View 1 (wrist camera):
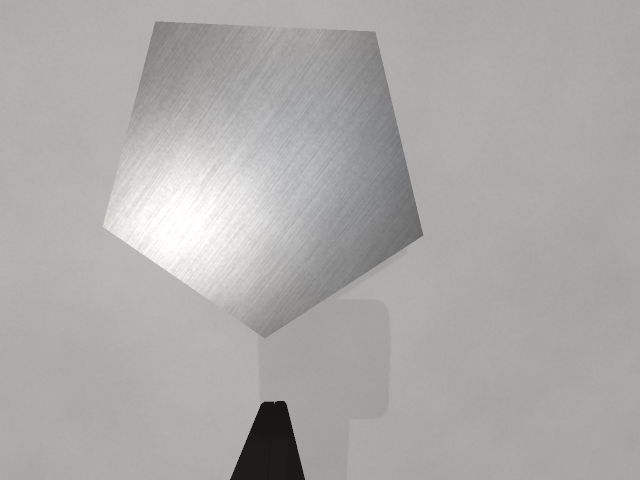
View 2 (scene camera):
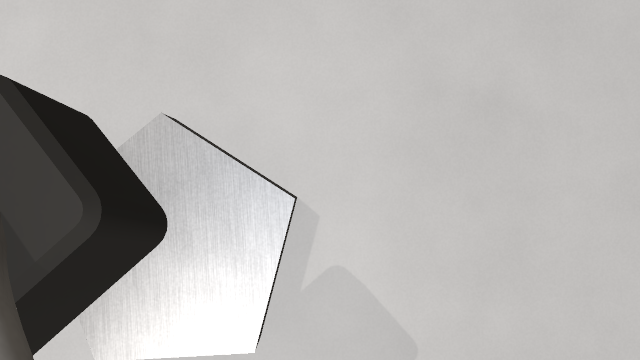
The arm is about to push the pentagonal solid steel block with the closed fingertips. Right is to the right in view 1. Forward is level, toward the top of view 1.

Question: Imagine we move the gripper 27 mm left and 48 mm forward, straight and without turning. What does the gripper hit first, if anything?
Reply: The pentagonal solid steel block
